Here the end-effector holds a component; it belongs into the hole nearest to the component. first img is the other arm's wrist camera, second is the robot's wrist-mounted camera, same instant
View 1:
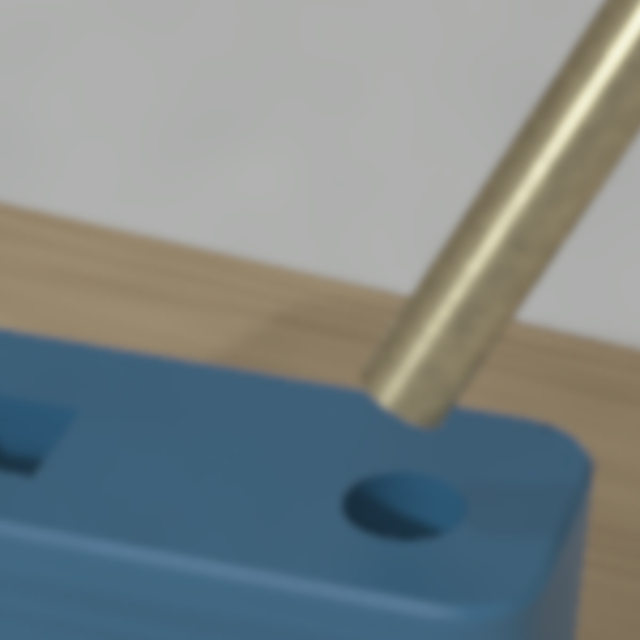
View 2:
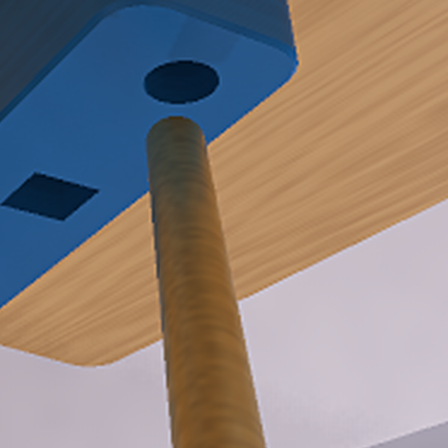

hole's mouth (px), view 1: (403, 506)
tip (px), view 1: (399, 399)
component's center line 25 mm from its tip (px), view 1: (588, 117)
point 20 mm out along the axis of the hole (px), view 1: (416, 274)
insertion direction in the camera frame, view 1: [0.01, 0.76, 0.65]
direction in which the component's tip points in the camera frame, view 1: [-0.50, 0.73, 0.45]
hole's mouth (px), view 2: (181, 82)
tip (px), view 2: (175, 143)
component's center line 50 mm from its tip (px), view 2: (215, 422)
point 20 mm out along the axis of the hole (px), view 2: (194, 224)
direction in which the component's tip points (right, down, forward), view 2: [0.00, -0.30, 0.96]
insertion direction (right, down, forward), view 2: [-0.03, -0.76, 0.65]
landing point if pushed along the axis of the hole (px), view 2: (170, 84)
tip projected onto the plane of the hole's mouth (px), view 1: (394, 497)

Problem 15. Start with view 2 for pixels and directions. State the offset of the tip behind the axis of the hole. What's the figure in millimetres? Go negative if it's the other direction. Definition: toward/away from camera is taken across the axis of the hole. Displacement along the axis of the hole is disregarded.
0.2

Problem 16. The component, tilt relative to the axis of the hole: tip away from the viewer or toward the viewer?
away

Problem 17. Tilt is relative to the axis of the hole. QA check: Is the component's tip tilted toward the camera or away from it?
The tip is tilted 32° away from the camera.

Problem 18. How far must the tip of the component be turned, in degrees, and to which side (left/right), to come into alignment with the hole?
2 degrees, right

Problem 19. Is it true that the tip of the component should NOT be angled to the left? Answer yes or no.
yes

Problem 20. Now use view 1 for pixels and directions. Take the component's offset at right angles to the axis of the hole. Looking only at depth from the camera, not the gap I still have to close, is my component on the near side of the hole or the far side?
It's on the far side.

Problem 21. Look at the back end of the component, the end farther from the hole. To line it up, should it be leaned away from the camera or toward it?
Toward it

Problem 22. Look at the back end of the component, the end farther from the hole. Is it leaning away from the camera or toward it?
Away
